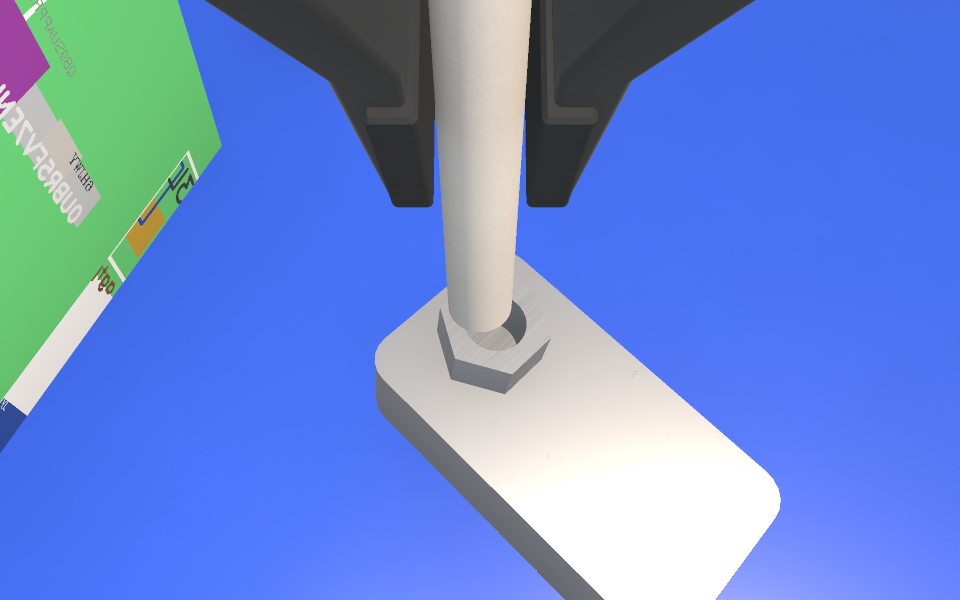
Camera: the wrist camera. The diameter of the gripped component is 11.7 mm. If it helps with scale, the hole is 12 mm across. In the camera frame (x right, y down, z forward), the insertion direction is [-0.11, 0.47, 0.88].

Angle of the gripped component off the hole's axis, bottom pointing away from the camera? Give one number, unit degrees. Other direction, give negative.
-4

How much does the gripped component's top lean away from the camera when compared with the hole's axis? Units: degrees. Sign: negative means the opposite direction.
4

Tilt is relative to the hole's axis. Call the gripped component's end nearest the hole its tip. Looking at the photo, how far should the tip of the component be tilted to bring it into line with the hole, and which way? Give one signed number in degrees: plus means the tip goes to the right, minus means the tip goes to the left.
-7°

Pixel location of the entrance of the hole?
(495, 322)

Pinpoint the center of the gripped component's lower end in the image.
(480, 305)

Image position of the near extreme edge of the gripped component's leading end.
(472, 331)

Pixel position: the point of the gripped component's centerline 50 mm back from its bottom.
(480, 93)

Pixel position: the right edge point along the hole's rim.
(525, 330)

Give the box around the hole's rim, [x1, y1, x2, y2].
[464, 294, 526, 350]

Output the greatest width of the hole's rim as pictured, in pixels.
63 px

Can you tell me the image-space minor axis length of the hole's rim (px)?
55 px

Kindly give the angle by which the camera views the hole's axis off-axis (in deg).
27°

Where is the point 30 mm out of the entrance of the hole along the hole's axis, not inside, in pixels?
(519, 237)

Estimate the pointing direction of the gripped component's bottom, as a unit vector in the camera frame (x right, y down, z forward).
[0.00, 0.55, 0.84]

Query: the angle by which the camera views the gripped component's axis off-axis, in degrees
33°

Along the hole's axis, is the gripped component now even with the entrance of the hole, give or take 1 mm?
no

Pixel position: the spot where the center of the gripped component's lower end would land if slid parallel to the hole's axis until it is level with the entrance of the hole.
(476, 318)

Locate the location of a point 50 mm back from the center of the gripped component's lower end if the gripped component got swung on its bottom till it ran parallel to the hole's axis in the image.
(522, 120)
